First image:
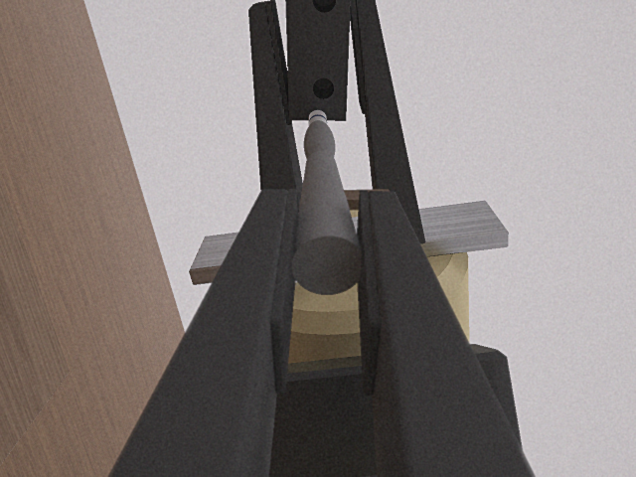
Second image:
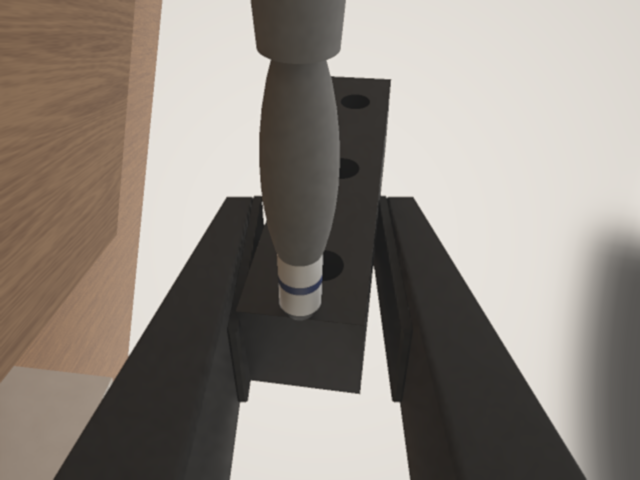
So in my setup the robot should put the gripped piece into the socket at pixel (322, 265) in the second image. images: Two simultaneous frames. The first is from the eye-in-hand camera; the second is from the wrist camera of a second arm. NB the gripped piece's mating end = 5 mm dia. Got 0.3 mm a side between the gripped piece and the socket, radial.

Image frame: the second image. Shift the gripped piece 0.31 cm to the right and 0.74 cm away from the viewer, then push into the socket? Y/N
No. Swing the gripped piece's rear end 3° to the left and 2° toward the viewer, pivoting on its leading end. Then make that move, and push it straight in.
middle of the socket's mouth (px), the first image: [323, 88]
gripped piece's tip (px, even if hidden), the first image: [317, 117]
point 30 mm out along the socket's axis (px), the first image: [323, 134]
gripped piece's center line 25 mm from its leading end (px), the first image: [320, 152]
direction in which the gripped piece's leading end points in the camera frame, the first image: [-0.02, -0.54, 0.84]
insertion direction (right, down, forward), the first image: [0.01, -0.58, 0.82]
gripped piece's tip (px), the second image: [300, 309]
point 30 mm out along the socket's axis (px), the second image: [316, 41]
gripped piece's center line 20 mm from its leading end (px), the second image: [299, 171]
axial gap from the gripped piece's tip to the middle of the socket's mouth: 0.03 cm
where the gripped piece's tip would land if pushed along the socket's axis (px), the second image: [300, 310]
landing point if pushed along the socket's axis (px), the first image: [317, 116]
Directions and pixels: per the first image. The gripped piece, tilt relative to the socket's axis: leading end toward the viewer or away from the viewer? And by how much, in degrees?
away, 3°
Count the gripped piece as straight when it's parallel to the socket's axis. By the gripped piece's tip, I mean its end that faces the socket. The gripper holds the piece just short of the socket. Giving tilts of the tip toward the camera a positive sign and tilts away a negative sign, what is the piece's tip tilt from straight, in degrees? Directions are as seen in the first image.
-3°
